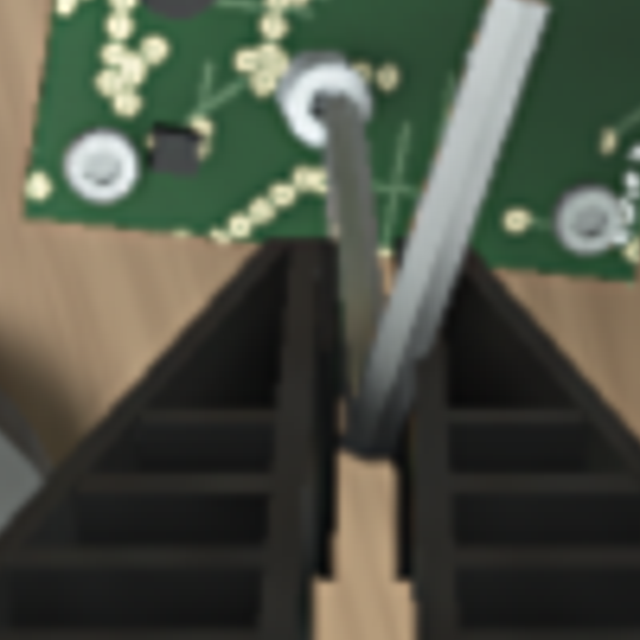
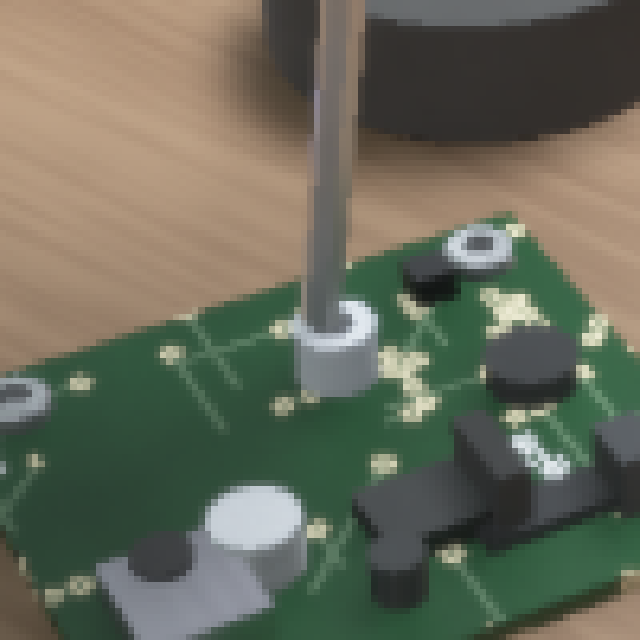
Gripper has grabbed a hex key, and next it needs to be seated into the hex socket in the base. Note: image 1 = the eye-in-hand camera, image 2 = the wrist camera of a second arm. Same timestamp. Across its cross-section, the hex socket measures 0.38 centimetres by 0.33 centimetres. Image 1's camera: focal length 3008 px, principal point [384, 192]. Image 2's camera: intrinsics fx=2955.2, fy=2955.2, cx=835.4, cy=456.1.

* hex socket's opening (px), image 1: [329, 105]
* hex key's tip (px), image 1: [341, 112]
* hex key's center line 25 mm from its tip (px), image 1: [349, 196]
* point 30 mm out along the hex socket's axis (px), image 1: [407, 221]
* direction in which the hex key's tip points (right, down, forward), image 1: [-0.04, -0.26, 0.96]
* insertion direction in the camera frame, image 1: [-0.20, -0.29, 0.94]
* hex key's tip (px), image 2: [320, 321]
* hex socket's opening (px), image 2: [333, 323]
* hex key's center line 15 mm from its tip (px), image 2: [331, 159]
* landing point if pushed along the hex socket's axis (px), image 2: [320, 325]
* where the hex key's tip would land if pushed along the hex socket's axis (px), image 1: [340, 110]

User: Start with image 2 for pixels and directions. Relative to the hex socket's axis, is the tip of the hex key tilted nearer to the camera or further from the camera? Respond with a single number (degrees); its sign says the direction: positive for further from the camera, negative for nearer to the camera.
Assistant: -3

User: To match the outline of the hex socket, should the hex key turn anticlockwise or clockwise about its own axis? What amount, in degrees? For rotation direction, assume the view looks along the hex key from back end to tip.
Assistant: Unclear from this view: somewhere between 3° anticlockwise and 39° anticlockwise. I'd look again from closer, or from another side.

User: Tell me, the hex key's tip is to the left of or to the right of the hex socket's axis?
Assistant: left

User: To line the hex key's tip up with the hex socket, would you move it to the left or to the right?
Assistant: right

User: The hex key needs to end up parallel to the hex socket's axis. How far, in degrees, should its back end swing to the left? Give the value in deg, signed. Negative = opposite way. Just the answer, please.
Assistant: 9

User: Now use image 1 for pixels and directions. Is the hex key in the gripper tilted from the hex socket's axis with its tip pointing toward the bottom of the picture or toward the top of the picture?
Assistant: down

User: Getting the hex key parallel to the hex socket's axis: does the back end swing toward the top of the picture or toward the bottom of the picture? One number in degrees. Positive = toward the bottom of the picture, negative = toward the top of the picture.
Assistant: 2
